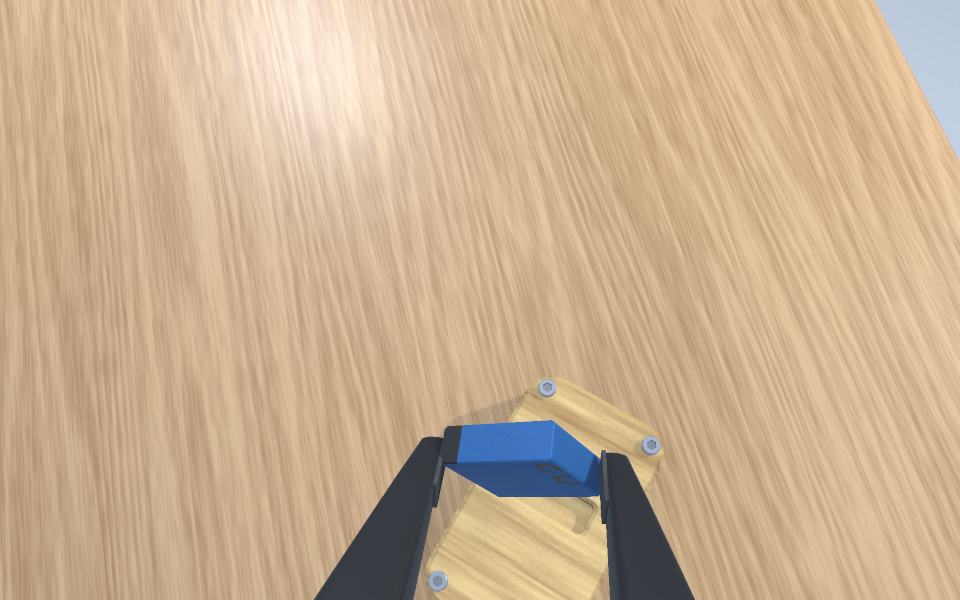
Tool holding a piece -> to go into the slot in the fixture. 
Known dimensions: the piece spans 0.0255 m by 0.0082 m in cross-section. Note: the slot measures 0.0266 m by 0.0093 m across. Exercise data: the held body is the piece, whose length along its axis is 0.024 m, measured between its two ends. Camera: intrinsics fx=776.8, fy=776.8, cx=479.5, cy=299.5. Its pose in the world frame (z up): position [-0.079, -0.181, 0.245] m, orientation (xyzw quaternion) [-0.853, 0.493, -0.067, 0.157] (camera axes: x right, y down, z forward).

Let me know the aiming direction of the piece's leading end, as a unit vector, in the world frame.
[0.07, -0.50, -0.86]

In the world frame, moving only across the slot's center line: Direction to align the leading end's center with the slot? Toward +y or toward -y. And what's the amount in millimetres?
1.1 mm -y

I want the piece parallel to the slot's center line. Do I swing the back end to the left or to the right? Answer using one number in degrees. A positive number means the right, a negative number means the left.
+28

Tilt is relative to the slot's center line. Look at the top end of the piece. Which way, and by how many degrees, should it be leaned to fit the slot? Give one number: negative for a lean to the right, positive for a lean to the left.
-28°

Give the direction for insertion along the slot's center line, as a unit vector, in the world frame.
[0.00, 0.00, -1.00]

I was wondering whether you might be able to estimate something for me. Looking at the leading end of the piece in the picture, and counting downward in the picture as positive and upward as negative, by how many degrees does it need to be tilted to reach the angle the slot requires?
-11°

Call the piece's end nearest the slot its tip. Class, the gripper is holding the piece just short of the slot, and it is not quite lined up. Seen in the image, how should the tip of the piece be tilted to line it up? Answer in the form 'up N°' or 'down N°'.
up 11°

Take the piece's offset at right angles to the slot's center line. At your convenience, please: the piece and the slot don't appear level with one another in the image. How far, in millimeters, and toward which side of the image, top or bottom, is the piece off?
Toward the bottom, 0.9 mm

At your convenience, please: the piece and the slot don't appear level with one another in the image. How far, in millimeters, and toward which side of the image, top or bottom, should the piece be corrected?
Toward the top, 0.9 mm

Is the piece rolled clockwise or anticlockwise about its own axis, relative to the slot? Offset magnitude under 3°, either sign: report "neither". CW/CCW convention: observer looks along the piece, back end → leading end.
anticlockwise

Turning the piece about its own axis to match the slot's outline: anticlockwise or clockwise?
clockwise
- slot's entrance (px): [546, 497]
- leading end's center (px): [548, 478]
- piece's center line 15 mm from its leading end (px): [516, 457]
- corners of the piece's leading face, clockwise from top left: [500, 462], [603, 459], [601, 497], [496, 497]
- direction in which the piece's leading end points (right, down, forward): [0.50, 0.46, 0.73]

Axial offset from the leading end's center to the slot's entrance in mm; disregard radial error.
Unclear when looking along the axis: probably 47 to 70 mm. A look from the side would help.
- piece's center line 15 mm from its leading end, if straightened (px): [551, 470]
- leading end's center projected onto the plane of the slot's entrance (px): [540, 500]
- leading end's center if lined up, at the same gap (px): [556, 474]
